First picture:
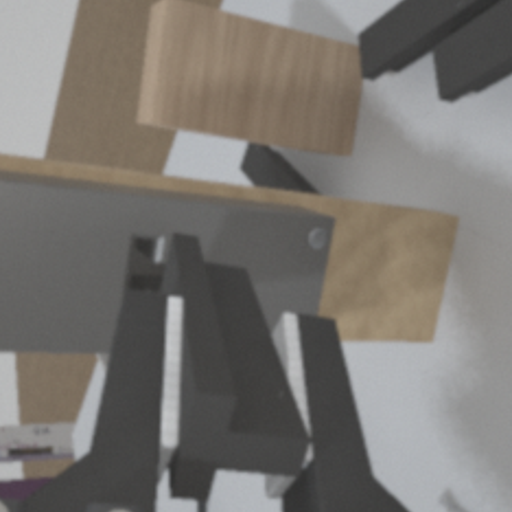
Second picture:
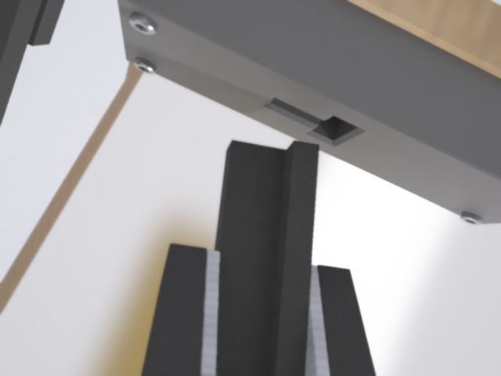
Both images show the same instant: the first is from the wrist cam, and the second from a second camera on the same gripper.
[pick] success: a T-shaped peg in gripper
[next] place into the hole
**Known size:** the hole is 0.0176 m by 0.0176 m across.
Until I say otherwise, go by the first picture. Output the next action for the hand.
Swing the T-shaped peg's back end 17 degrees right and 9 degrees toward the top of the picture, pivoting on its tip. Shift the T-shaped peg 5 mm left and 3 mm toward the bottom of the picture. Then guide it straight in.
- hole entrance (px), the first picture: (166, 279)
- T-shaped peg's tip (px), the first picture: (204, 275)
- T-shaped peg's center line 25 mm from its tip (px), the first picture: (217, 335)
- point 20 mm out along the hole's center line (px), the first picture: (200, 306)
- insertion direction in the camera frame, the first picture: [-0.41, -0.19, 0.89]
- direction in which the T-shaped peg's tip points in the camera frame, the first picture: [-0.12, -0.36, 0.93]
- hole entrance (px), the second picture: (308, 120)
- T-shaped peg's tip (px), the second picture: (268, 151)
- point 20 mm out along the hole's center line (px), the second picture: (273, 206)
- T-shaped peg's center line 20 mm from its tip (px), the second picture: (259, 241)
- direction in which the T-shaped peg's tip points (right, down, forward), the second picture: [0.10, -0.94, 0.31]
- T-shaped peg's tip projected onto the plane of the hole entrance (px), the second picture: (283, 114)
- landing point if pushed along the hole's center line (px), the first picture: (189, 265)

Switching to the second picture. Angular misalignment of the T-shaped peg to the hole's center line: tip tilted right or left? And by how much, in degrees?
left, 17 degrees

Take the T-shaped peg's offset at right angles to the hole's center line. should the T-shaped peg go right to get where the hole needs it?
yes
